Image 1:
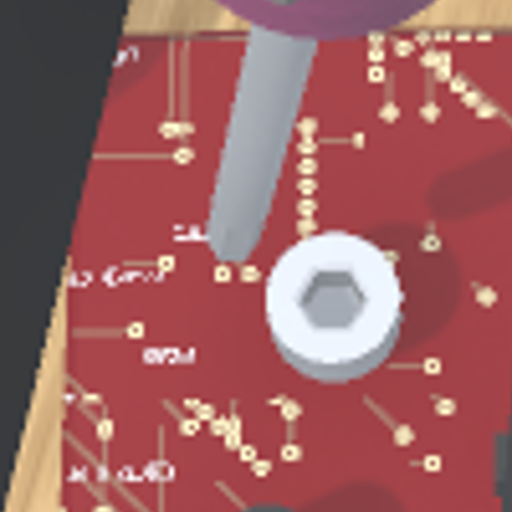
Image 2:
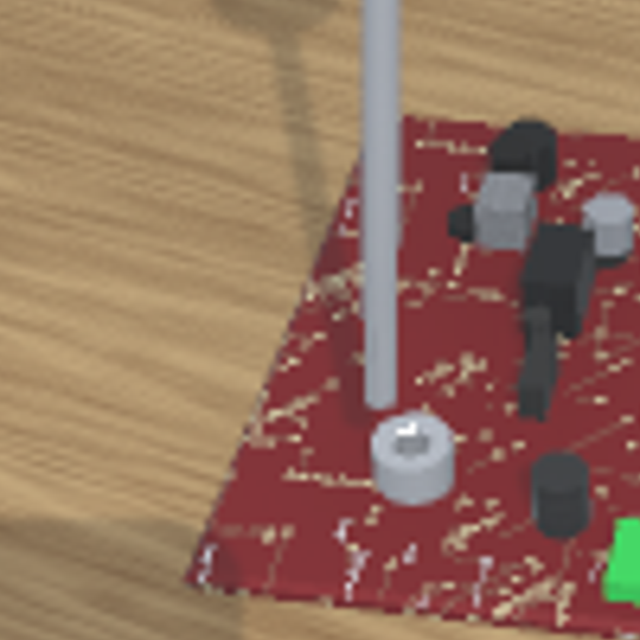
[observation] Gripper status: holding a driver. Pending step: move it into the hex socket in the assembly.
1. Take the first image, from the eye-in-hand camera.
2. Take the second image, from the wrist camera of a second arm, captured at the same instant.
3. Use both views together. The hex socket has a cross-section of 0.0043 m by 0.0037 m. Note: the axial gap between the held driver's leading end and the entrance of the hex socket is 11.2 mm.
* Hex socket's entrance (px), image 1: (332, 297)
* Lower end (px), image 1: (232, 237)
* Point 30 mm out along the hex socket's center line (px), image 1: (311, 161)
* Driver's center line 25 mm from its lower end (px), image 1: (256, 142)
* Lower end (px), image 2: (380, 400)
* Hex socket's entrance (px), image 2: (411, 441)
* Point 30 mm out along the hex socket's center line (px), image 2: (386, 220)
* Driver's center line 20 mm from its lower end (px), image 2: (380, 234)
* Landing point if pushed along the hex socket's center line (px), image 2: (389, 478)
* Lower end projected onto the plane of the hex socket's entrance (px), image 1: (244, 284)

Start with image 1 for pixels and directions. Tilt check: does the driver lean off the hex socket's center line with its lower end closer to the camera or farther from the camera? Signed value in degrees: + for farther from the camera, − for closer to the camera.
5

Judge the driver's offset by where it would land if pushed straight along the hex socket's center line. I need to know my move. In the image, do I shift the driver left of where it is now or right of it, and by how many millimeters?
Right of it, 5 mm

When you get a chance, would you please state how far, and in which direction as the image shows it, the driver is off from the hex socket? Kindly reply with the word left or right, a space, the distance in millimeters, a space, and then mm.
left 5 mm

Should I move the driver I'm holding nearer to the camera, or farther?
I should move it nearer.

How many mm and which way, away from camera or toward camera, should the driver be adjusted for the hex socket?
2 mm toward the camera.

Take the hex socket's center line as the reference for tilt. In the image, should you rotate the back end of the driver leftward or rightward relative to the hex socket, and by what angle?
Leftward, 6°

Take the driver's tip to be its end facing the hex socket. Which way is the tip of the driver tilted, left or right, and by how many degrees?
Left, 6 degrees
